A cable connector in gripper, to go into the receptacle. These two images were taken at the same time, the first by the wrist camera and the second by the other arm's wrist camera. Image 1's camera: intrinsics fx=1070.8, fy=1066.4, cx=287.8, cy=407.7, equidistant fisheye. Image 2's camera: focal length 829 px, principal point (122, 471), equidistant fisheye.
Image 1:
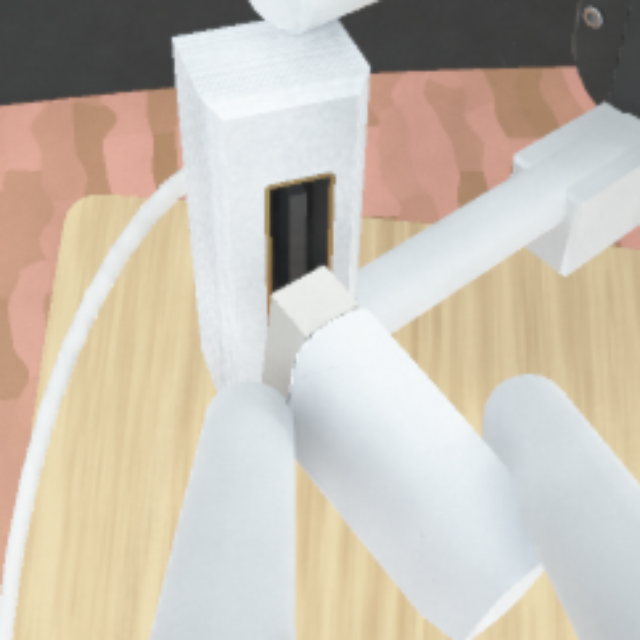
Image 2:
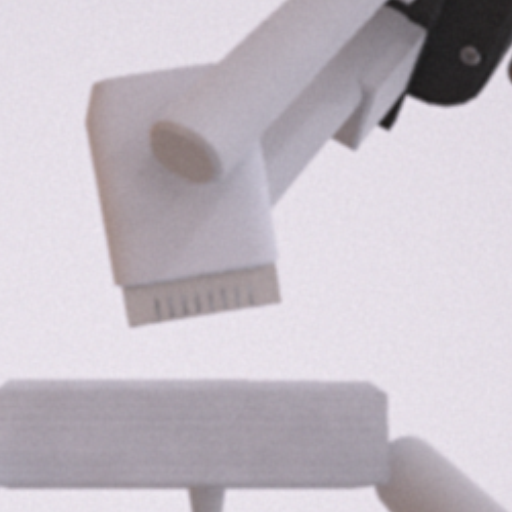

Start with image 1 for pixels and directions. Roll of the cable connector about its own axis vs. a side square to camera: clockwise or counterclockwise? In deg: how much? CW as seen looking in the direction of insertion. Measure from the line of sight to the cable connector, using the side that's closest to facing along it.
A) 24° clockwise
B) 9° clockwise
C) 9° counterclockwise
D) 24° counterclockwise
A
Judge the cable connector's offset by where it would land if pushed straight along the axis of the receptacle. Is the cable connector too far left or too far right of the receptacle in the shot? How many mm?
Left, 5.6 mm
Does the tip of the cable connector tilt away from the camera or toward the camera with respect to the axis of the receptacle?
toward
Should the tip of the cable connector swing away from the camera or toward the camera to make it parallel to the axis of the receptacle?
away
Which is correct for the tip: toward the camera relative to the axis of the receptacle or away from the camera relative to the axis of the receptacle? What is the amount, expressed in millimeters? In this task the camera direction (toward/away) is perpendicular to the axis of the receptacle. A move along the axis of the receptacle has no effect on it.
2.0 mm toward
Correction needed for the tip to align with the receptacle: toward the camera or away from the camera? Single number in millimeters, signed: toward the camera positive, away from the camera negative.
-2.0
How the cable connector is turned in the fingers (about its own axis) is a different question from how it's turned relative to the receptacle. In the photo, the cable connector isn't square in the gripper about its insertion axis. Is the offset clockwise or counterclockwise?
Clockwise
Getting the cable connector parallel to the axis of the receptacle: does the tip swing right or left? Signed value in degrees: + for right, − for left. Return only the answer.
15
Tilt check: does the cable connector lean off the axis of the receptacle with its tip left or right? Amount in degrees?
15° left
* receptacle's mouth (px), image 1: (299, 257)
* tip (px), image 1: (288, 339)
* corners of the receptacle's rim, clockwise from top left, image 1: (269, 188), (330, 176), (325, 316), (272, 329)
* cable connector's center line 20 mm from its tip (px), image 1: (390, 460)
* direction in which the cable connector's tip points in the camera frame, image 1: [-0.59, -0.73, 0.34]
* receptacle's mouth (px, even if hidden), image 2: (206, 386)
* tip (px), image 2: (203, 313)
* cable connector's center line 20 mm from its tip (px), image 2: (184, 197)
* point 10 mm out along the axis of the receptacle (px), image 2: (205, 325)
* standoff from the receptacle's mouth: 13.6 mm
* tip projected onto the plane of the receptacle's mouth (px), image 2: (204, 392)
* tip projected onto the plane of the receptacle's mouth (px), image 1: (256, 265)
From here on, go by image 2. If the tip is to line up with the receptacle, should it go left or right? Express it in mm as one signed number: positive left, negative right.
-0.2
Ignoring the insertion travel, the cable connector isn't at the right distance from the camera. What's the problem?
It's too far from the camera.
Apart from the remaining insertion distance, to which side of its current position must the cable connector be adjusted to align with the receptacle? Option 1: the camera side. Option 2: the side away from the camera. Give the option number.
1
